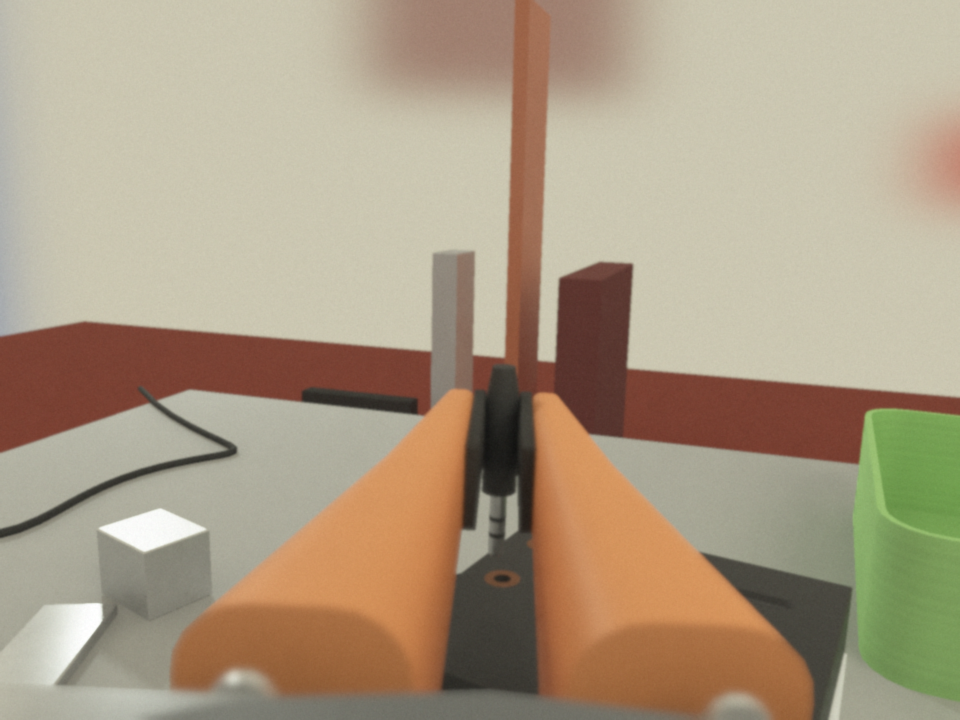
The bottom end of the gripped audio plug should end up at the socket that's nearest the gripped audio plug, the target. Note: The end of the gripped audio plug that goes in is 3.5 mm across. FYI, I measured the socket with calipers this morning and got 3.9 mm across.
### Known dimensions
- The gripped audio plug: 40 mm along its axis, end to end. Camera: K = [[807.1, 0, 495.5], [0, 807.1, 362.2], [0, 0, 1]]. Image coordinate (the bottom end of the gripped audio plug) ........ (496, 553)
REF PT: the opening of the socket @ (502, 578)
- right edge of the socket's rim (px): (511, 578)
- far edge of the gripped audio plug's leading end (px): (496, 551)
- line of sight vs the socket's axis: 63.3°
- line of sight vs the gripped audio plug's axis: 64.0°
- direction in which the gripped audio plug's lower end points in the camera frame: [-0.04, 0.97, 0.22]
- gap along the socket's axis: 9 mm
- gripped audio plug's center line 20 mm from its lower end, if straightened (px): (498, 462)
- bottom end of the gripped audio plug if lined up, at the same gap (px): (503, 539)
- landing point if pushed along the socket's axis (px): (494, 594)
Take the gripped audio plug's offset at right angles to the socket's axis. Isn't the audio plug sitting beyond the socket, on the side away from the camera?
No
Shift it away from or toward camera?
Away
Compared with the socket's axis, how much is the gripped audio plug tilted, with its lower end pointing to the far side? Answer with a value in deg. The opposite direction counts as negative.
0.9
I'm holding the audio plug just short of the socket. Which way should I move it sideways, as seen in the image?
Right.
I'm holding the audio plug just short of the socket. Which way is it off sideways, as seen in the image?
Left.
